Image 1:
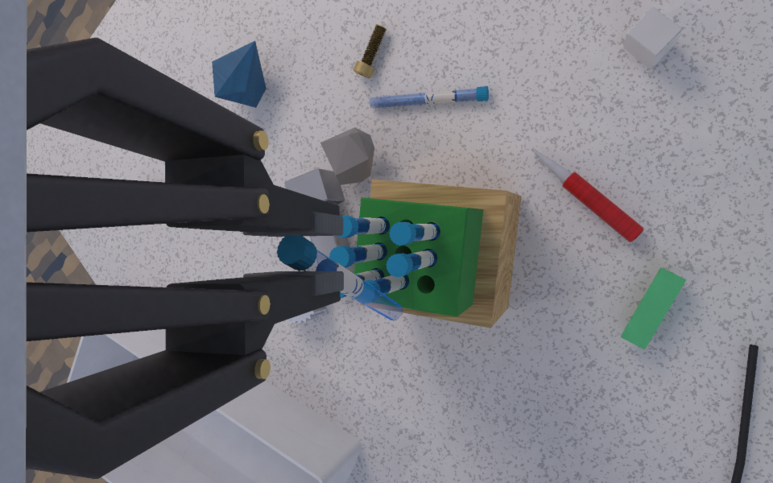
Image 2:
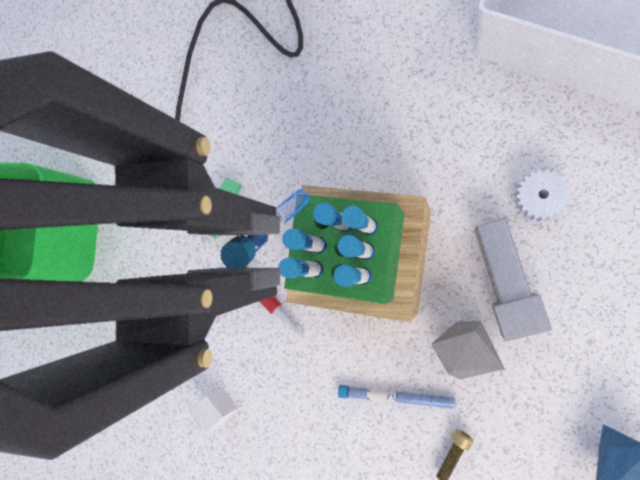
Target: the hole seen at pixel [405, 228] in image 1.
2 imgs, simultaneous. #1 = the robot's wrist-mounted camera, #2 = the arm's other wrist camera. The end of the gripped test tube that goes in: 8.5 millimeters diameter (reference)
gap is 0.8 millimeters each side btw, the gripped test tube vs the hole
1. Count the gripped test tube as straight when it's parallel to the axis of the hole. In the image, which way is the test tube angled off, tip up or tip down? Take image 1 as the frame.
Tip down
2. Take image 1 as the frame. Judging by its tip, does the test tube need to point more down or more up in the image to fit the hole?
up
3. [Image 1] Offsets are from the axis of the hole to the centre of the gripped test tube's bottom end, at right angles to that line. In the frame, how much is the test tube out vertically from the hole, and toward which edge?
39.9 mm, toward the bottom edge
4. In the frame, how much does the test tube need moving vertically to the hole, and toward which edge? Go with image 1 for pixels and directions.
39.9 mm, toward the top edge
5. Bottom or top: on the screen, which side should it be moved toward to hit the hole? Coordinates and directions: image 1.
top
